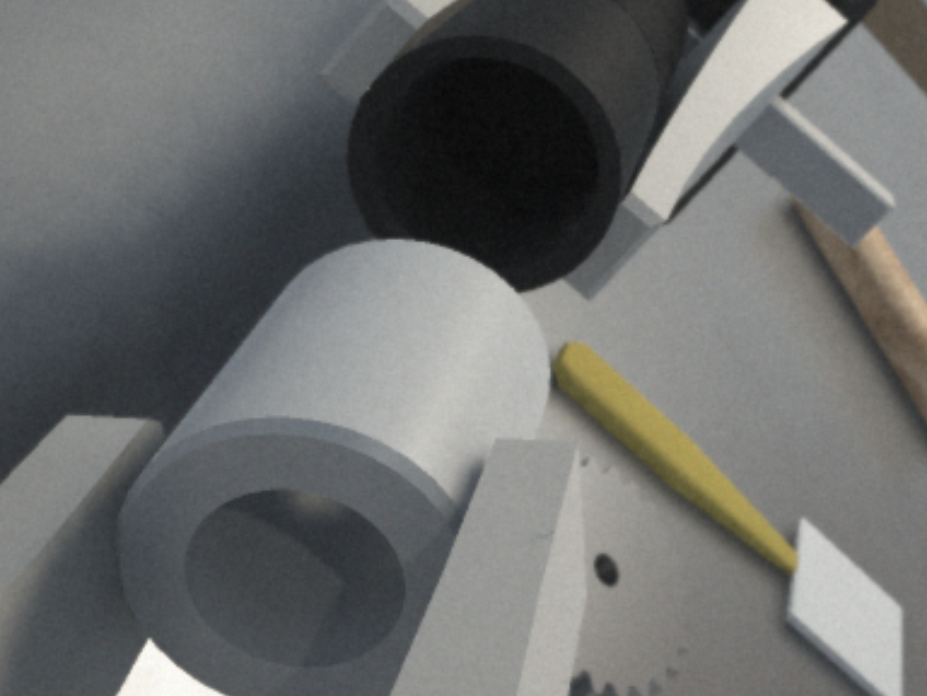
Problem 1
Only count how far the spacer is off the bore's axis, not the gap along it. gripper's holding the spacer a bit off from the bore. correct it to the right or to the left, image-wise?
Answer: to the left

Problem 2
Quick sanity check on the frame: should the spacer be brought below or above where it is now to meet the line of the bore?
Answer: Above

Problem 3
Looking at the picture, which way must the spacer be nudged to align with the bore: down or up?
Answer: Up

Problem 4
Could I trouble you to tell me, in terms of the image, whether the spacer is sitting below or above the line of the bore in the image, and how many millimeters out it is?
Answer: Below, 4 mm

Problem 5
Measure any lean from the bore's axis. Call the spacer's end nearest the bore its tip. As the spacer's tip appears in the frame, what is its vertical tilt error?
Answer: Tip tilted up
